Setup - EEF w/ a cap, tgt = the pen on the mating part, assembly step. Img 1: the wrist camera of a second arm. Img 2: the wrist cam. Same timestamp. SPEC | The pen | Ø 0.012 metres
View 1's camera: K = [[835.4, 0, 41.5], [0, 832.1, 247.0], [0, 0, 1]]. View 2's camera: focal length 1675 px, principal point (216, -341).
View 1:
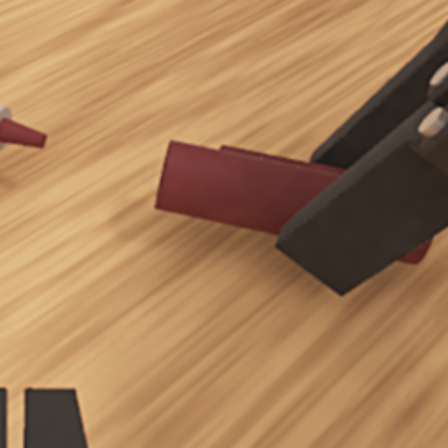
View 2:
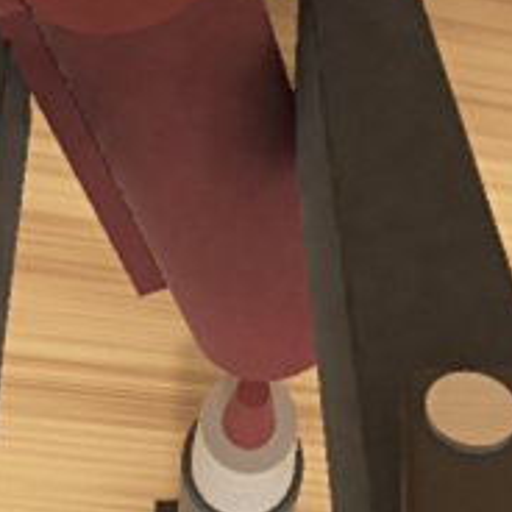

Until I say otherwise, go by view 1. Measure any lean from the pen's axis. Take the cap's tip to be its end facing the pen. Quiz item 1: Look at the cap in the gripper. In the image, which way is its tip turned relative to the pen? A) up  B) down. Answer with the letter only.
B
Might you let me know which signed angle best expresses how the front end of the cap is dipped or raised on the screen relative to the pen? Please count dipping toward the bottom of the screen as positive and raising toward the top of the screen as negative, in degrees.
+3.5°
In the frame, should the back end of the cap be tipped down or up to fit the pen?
down
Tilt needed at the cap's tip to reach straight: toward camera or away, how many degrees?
Away, 14.1°
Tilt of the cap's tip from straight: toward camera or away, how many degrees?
Toward, 14.1°
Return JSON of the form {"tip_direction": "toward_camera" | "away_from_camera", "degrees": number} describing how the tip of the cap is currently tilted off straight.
{"tip_direction": "toward_camera", "degrees": 14.1}
